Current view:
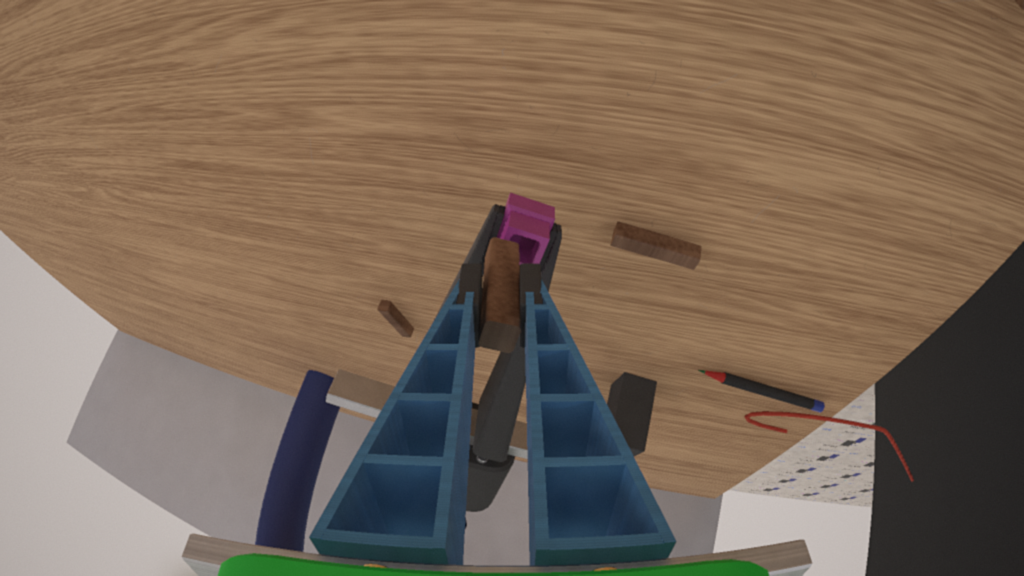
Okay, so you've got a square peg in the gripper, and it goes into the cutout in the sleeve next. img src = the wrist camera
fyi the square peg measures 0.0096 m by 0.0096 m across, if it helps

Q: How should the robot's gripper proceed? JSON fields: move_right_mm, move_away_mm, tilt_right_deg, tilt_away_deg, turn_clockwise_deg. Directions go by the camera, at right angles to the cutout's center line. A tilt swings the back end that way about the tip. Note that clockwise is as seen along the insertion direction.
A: {"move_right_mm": 6.6, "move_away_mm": 1.1, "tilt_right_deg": -4, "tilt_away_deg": -1, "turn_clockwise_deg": 2}
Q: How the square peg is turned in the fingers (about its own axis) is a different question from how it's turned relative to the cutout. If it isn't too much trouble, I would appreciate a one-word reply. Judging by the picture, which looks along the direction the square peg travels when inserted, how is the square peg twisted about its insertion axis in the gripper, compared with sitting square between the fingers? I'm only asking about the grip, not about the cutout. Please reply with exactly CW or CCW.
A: CW
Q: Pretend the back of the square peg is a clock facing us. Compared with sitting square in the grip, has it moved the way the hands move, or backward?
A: It has moved the way the hands move, 15.9°.
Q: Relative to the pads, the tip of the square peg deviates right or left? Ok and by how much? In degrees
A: 0.0°
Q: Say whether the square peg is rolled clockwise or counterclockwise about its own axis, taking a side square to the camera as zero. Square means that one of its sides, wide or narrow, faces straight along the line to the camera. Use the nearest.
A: Clockwise
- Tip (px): (501, 252)
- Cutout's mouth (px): (522, 250)
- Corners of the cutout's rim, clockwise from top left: (512, 233), (540, 242), (531, 266), (503, 257)
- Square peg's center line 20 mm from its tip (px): (500, 287)
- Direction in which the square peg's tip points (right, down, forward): [0.00, -0.58, 0.82]
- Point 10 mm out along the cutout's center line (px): (520, 265)
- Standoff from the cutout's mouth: 4.7 mm
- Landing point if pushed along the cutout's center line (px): (503, 245)
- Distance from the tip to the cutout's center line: 6.6 mm
